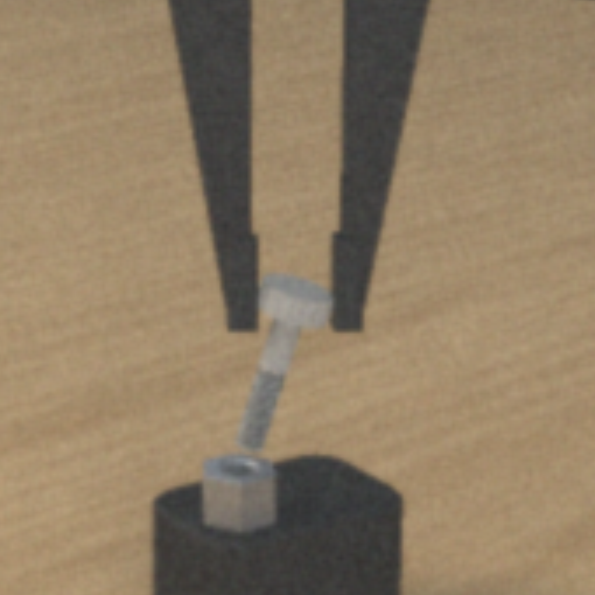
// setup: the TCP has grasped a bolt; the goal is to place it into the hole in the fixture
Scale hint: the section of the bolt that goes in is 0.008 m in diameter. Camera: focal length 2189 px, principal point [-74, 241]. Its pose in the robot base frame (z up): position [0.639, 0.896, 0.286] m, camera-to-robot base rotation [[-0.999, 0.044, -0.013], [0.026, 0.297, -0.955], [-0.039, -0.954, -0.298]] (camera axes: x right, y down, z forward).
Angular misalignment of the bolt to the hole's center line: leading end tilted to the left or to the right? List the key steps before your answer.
Leading end at [248, 446]
30 mm back along its center line: [280, 344]
If it were straight, that would be at [249, 340]
The difference has a component of 31.8 px to the right
At about 3.85 px/mm, that's 31.8 / 3.85 = 8.3 mm
Its back end leans asin(8.3 / 30) = 16° that way, so its leading end points to the left
Final answer: left

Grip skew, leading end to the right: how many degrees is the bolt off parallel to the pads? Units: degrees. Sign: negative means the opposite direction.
-16

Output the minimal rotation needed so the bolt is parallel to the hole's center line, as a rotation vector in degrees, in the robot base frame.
[2, 16, 0]

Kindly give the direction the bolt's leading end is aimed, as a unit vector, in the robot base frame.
[0.27, -0.04, -0.96]

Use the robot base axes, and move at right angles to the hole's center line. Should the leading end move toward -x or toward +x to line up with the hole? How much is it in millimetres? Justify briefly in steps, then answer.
Move to the right ≈ -2.5 mm, along [-0.99, 0.16, 0.00]
Move away from the viewer ≈ -10.2 mm, along [-0.16, -0.99, 0.00]
x: -2.5 × -0.99 + -10.2 × -0.16 = 4.1 mm
Final answer: +x, 4.1 mm

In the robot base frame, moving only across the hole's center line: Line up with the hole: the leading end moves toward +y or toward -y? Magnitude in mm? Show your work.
Move to the right ≈ -2.5 mm, along [-0.99, 0.16, 0.00]
Move away from the viewer ≈ -10.2 mm, along [-0.16, -0.99, 0.00]
y: -2.5 × 0.16 + -10.2 × -0.99 = 9.7 mm
Final answer: +y, 9.7 mm

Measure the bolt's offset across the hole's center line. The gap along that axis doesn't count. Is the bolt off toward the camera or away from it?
away

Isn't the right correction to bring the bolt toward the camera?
Yes

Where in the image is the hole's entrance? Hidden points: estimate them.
[238, 467]

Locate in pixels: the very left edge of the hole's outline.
[221, 466]

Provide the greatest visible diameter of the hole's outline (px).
35 px

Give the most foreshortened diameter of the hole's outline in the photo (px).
14 px

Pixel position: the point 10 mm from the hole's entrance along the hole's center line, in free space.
[238, 431]

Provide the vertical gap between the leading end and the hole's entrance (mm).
1.8 mm

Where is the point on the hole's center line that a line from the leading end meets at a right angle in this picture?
[238, 460]

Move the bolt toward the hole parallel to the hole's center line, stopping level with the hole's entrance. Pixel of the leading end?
[248, 452]
